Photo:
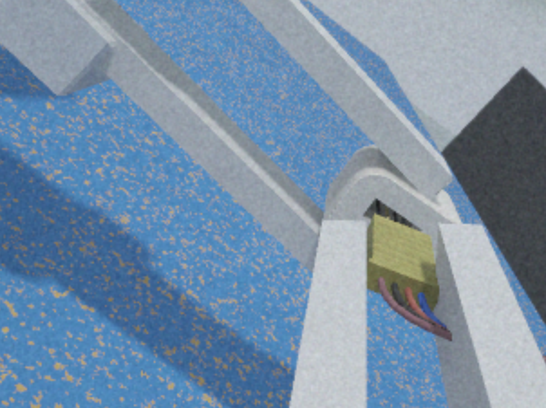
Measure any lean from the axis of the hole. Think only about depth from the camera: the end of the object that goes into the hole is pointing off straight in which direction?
Toward the camera
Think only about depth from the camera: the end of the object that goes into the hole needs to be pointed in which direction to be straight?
Away from the camera
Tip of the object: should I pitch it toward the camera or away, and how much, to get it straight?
Away, 2°
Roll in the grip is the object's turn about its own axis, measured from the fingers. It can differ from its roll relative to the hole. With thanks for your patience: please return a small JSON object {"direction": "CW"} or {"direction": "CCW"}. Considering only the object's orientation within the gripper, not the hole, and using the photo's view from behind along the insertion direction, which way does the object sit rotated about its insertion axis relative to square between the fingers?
{"direction": "CW"}
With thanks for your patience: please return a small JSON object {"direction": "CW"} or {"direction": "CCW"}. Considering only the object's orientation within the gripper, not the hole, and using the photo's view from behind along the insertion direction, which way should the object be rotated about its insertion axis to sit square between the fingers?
{"direction": "CCW"}
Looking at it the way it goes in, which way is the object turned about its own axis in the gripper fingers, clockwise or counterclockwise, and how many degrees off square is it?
21° clockwise
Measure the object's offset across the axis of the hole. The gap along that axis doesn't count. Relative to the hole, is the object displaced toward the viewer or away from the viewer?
Toward the viewer
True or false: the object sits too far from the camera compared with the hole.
False
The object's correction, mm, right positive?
-1 mm
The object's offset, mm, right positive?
1 mm
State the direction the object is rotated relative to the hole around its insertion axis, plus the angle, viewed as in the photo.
counterclockwise, 13°
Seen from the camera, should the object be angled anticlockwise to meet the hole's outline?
No
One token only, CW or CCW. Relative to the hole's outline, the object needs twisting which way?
CW
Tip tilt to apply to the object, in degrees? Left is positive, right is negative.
+3°
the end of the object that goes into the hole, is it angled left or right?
right
